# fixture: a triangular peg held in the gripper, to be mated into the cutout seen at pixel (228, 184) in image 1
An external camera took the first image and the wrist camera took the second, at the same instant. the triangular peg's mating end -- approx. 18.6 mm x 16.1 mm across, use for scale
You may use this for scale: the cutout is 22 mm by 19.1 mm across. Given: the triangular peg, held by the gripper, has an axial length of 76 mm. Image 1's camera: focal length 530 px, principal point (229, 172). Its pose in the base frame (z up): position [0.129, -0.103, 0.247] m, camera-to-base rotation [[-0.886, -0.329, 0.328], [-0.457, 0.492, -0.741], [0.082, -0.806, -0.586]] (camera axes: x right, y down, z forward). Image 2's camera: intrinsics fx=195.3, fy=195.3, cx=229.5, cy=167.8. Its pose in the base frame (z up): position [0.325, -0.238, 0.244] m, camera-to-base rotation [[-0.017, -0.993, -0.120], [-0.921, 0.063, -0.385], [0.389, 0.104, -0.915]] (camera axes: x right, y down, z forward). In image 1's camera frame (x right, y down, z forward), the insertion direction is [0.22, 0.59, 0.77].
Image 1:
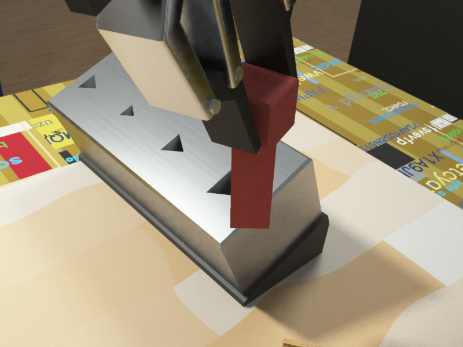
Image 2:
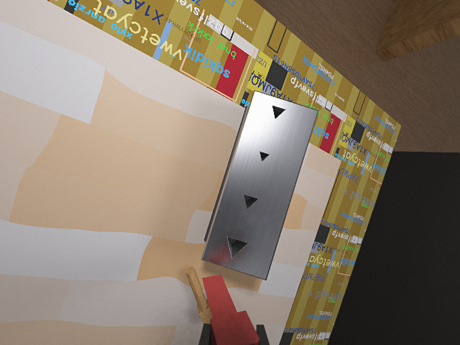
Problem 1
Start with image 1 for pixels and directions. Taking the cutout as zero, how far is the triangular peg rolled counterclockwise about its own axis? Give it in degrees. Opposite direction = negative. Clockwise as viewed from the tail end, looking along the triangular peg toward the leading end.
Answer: 16
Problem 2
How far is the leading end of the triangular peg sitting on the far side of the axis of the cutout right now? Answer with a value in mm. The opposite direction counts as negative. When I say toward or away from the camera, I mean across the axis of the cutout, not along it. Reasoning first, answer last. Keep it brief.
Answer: Image 1: leading end at (249, 220), cutout at (228, 184)
Image 2: leading end at (211, 281), cutout at (235, 246)
Let g be the gap along the axis, d the offset away from image 1's camera, and s the offset to the right in image 1
s ≈ 3.3 mm
In image 1 it looks -19.7 mm out along the axis: 0.62 g + 0.79 d - 0.01 s = -19.7
In image 2 it looks 29.5 mm out along the axis: 0.35 g - 0.61 d + 0.71 s = 29.5
Solving: g = 14.4 mm, d = -36.2 mm
=> -36.2
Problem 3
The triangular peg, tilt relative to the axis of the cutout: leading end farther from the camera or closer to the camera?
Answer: closer
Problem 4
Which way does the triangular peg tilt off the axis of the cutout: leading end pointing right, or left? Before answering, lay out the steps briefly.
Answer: Leading end at (249, 220)
50 mm back along its center line: (253, 136)
If it were straight, that would be at (225, 156)
The difference has a component of 33.9 px right
At about 2.4 px/mm, that's 33.9 / 2.4 = 14.1 mm
Its tail end leans asin(14.1 / 50) = 16° that way, so its leading end points left
=> left
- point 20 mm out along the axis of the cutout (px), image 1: (220, 162)
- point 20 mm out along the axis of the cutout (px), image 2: (236, 254)
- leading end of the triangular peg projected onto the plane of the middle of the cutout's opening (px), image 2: (212, 273)
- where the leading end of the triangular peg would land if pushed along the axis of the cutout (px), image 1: (254, 235)
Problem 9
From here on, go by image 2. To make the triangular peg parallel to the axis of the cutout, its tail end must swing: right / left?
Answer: left
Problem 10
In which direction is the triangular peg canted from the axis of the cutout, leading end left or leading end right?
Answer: left
